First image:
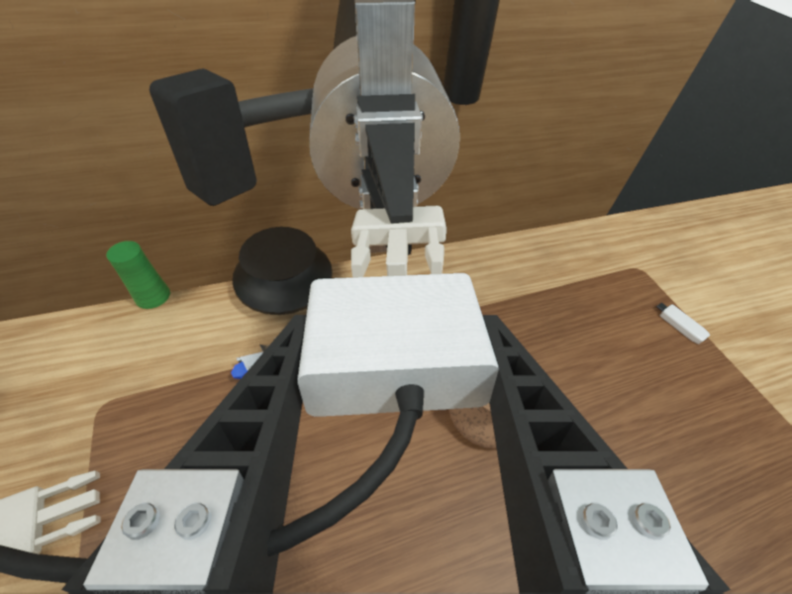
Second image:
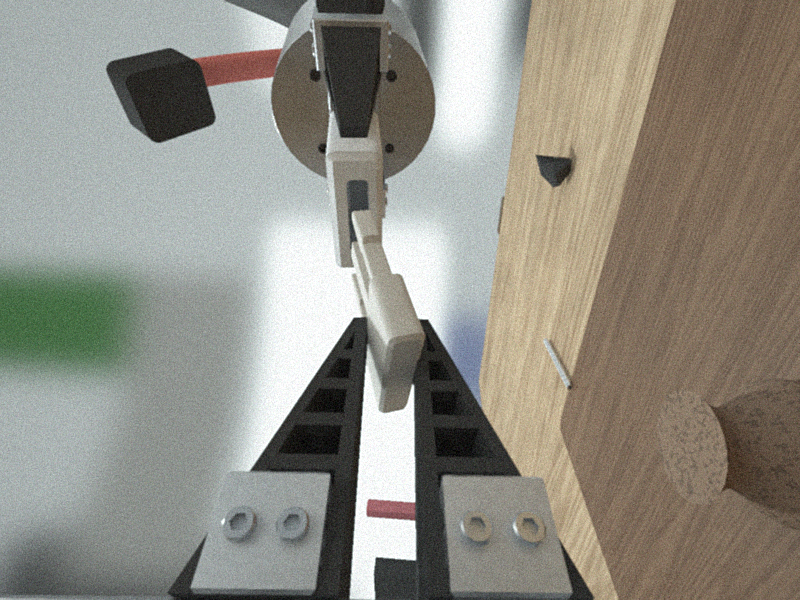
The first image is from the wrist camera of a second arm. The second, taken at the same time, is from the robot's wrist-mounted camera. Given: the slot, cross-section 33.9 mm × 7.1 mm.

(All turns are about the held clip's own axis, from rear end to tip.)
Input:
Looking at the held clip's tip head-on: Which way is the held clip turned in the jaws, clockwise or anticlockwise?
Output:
Anticlockwise
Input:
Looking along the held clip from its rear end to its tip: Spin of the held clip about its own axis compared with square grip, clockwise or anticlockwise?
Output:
Clockwise
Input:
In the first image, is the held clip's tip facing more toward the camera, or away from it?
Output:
Toward
